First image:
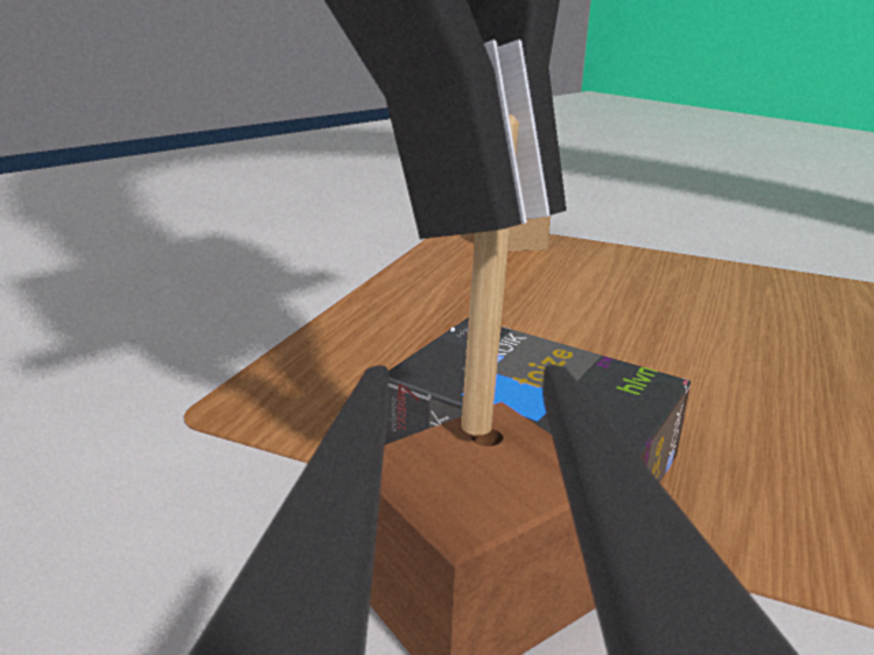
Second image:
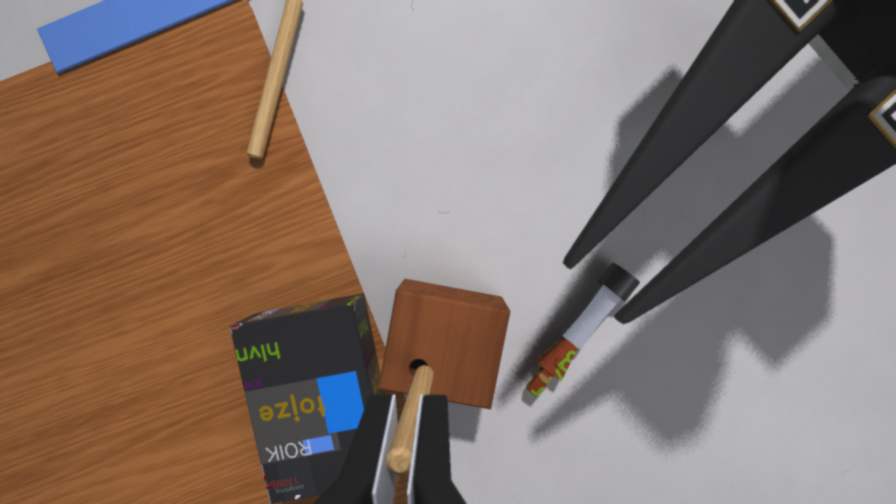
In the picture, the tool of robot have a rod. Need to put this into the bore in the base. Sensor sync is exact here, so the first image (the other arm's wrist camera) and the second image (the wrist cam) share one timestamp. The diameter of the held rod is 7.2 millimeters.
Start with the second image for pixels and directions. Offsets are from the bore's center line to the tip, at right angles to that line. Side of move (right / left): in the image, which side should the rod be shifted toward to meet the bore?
Left
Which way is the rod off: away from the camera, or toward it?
away
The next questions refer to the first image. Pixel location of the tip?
(476, 431)
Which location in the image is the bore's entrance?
(487, 437)
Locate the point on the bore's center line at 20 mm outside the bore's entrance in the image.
(492, 364)
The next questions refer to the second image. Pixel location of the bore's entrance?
(418, 368)
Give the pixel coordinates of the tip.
(424, 373)
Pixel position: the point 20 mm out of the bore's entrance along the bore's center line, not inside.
(414, 384)
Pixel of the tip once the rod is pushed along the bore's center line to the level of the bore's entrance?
(425, 371)
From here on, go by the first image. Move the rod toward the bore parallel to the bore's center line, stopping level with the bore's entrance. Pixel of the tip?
(475, 438)
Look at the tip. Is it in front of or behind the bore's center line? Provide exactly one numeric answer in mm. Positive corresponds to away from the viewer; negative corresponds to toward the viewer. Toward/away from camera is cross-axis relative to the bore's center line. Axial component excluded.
-1.1
